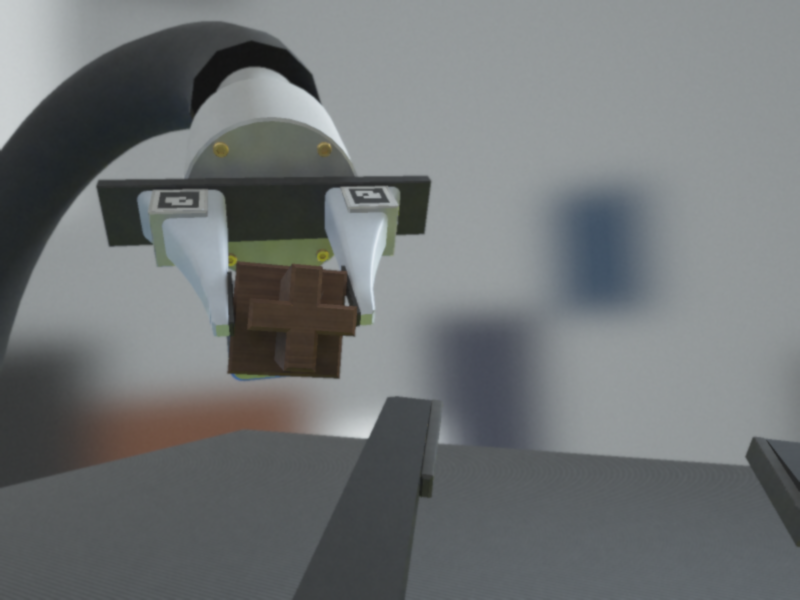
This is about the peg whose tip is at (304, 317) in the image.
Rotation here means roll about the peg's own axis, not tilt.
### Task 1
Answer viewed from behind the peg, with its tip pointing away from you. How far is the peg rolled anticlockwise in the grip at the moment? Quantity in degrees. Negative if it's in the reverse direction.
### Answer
8.3
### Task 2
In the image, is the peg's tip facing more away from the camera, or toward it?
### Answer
toward
